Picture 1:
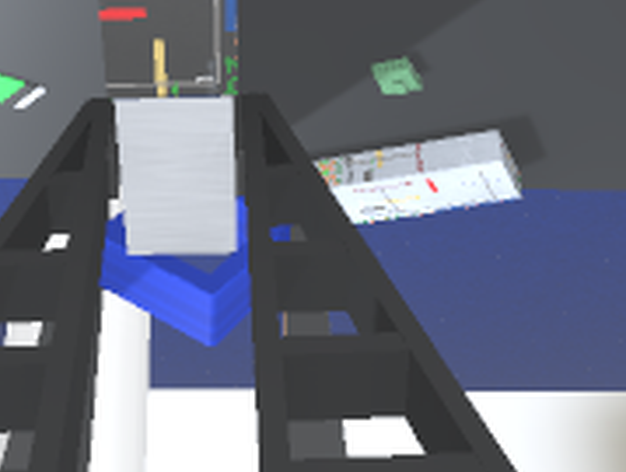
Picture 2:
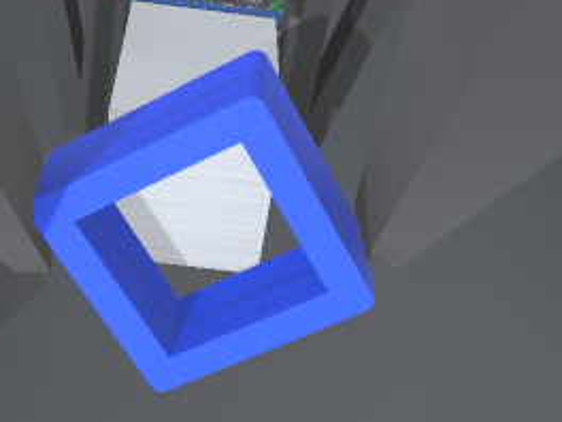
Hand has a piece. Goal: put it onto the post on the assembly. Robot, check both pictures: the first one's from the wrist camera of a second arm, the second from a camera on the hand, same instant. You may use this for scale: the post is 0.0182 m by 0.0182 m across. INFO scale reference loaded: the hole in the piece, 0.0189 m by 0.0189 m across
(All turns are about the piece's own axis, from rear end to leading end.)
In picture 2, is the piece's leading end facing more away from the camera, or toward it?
away
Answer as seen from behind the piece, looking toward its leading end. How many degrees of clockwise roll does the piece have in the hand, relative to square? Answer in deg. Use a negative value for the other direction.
-29
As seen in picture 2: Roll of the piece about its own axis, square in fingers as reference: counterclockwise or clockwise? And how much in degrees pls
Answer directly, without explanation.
counterclockwise, 29 degrees
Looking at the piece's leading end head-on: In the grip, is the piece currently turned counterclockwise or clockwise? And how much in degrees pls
clockwise, 29 degrees
